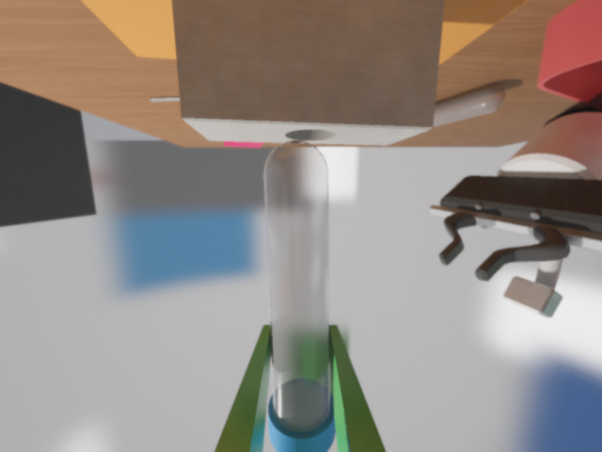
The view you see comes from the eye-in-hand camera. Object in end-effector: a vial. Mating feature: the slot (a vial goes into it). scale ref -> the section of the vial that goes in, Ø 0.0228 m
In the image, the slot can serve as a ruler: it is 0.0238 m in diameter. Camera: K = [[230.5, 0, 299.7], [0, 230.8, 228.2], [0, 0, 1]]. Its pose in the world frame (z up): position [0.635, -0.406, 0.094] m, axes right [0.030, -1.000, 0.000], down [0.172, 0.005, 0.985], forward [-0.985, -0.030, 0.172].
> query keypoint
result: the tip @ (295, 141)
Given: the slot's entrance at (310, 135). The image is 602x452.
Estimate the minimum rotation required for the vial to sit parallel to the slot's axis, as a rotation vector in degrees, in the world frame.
[-1, -3, 0]

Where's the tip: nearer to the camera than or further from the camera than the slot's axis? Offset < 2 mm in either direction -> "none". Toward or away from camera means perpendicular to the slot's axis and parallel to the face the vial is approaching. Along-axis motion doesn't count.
Nearer

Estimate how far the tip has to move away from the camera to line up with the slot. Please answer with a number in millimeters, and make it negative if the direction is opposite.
30

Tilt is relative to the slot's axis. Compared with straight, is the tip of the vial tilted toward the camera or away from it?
The tip is tilted 2° away from the camera.

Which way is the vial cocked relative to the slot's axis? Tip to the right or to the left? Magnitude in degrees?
Left, 1°

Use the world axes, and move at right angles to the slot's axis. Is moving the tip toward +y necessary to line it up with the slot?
No
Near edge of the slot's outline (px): (310, 129)
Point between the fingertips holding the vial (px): (300, 330)
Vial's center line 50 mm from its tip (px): (298, 279)
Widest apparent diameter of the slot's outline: 51 px
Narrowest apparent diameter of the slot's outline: 11 px

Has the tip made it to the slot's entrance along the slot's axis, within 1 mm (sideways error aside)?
No
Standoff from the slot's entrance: 8 mm
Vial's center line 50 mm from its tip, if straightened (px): (295, 277)
